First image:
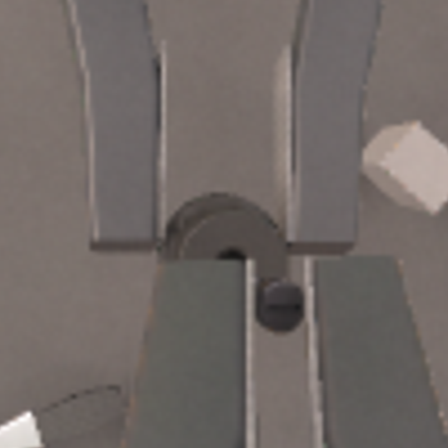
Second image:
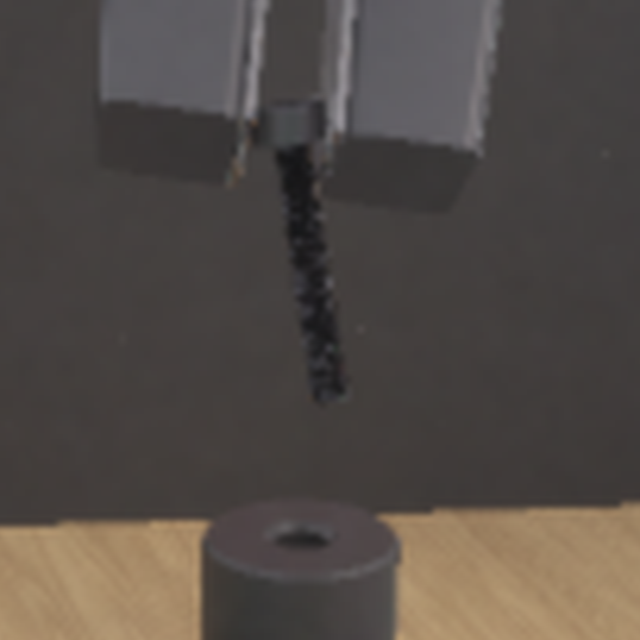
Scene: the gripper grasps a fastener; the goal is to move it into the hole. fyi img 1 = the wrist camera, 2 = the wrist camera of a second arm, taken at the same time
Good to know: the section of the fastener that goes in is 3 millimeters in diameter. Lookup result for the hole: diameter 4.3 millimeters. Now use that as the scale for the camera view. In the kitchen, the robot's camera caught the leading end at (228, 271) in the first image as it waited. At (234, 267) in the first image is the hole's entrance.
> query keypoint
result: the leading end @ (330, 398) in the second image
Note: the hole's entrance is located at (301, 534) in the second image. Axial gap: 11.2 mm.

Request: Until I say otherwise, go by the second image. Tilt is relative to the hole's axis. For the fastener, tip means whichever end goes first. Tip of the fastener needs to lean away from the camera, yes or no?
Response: Yes
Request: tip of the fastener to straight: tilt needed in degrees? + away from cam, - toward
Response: +4°
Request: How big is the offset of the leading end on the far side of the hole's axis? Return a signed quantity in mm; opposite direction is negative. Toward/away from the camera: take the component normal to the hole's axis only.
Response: -1
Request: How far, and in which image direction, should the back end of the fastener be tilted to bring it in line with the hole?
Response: 10° to the right
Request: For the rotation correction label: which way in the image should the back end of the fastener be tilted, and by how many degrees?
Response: Right, 10°
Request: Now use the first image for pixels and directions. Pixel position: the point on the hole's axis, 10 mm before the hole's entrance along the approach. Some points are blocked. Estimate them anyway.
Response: (242, 275)
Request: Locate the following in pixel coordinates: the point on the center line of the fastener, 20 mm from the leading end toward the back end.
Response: (277, 304)
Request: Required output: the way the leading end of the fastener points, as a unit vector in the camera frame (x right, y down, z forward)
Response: [-0.30, -0.01, 0.95]
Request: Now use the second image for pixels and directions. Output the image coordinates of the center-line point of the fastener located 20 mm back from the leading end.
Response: (289, 131)
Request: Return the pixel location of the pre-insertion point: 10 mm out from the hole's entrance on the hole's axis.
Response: (305, 410)
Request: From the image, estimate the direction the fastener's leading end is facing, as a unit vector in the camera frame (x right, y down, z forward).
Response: [0.15, 0.97, 0.21]
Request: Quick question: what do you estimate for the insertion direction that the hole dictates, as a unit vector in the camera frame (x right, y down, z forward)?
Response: [-0.02, 0.96, 0.29]
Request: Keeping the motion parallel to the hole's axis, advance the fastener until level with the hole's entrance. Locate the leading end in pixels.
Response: (325, 538)
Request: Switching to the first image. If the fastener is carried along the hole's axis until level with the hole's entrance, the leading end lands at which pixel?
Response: (220, 262)
